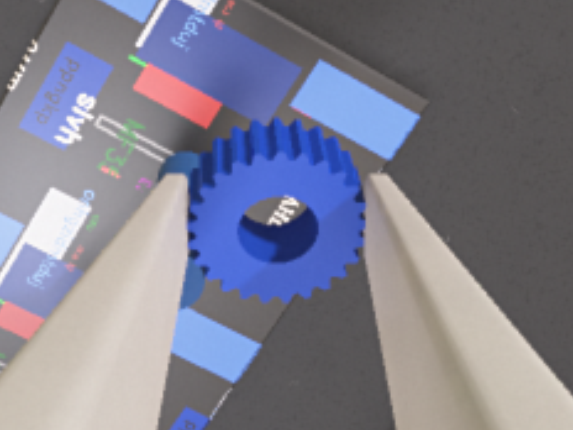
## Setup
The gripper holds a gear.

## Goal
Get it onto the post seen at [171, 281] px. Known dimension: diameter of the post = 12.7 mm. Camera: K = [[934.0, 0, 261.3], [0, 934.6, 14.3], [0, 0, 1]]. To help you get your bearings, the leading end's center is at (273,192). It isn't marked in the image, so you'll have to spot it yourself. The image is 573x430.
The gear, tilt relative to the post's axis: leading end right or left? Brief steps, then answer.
Leading end at (273,192)
10 mm back along its center line: (277,226)
If it were straight, that would be at (275,219)
The difference has a component of 2.5 px right
At about 5.87 px/mm, that's 2.5 / 5.87 = 0.4 mm
Its rear end leans asin(0.4 / 10) = 2° that way, so its leading end points left
So: Left
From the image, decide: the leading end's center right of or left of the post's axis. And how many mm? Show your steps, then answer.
Leading end at (273,192), post at (171,281)
Gap along the axis ≈ 4.0 mm
Pushed straight on, it lands at (273,182)
Its miss has a component of 97.3 px right
Scale that way ≈ 5.35 px/mm
Offset = 97.3 / 5.35 = 18.2 mm
So: Right, 18.2 mm
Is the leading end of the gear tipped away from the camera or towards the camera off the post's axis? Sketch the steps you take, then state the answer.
Leading end at (273,192)
10 mm back along its center line: (277,226)
If it were straight, that would be at (275,219)
The difference has a component of 6.8 px away from the camera
At about 5.29 px/mm, that's 6.8 / 5.29 = 1.3 mm
Its rear end leans asin(1.3 / 10) = 7° that way, so its leading end points towards the camera
So: Towards
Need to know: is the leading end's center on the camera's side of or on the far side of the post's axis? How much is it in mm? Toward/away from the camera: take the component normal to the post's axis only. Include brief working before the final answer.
Leading end at (273,192), post at (171,281)
Gap along the axis ≈ 4.0 mm
Pushed straight on, it lands at (273,182)
Its miss has a component of 102.9 px towards the camera
Scale that way ≈ 4.79 px/mm
Offset = 102.9 / 4.79 = 21.5 mm
So: Camera's side, 21.5 mm
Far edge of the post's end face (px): (170,310)
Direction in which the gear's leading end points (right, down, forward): [-0.06, -0.40, 0.91]
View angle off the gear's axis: 35°
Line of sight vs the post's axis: 32°
